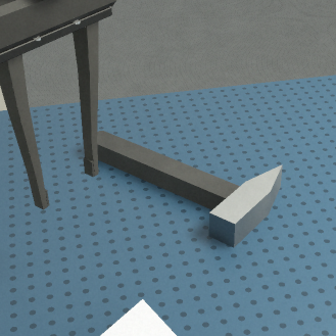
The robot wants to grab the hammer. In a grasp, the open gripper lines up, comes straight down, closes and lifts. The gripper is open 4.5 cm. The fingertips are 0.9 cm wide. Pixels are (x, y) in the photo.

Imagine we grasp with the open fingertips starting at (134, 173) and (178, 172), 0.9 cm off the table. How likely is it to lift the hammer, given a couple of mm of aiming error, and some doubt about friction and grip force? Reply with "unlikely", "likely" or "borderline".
unlikely
